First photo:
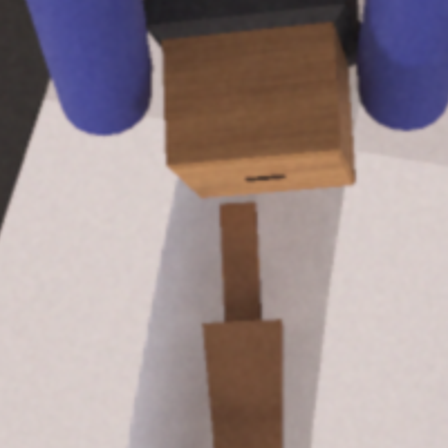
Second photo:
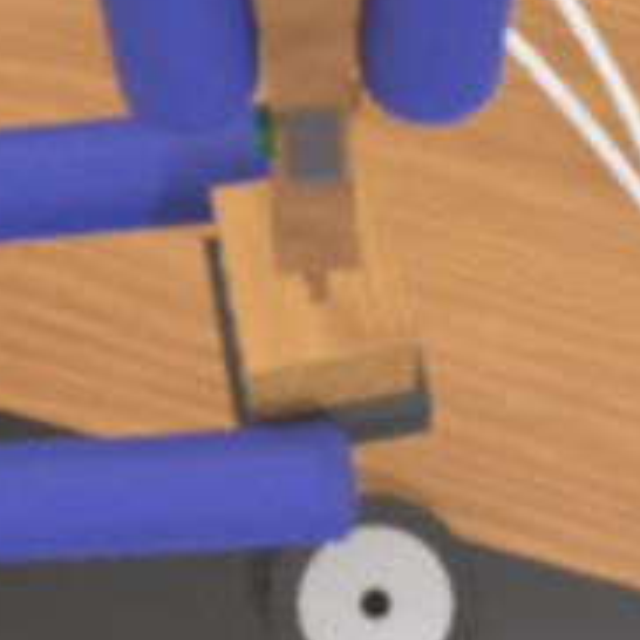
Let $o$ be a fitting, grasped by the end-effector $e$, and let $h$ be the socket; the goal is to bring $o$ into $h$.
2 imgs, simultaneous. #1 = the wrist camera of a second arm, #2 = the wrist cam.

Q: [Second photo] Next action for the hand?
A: Twist the fitting 7° anticlockwise, as seen from its rear end. Shift the fitting 3.0 mm further from the camera. Then slide it straight in.
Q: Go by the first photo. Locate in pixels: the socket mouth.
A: [265, 178]
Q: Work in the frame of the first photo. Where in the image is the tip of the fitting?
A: [237, 204]
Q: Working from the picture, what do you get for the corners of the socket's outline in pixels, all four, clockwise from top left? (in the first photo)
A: [243, 177], [283, 174], [286, 178], [247, 181]
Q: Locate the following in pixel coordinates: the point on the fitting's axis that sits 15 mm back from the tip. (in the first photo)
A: [244, 348]
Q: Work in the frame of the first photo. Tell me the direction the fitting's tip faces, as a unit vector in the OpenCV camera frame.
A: [-0.04, -0.97, 0.23]
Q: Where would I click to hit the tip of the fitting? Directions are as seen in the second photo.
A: [317, 283]
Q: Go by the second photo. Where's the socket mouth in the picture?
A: [312, 262]
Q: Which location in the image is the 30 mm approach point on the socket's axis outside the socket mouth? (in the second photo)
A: [306, 111]
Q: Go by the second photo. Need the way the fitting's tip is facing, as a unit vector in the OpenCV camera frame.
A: [0.04, 0.39, 0.92]
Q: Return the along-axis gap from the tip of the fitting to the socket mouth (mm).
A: 2.6
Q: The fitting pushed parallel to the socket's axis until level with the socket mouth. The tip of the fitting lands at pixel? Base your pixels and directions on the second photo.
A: [317, 294]
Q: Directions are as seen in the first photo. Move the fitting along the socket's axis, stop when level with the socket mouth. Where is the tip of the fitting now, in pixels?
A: [236, 180]
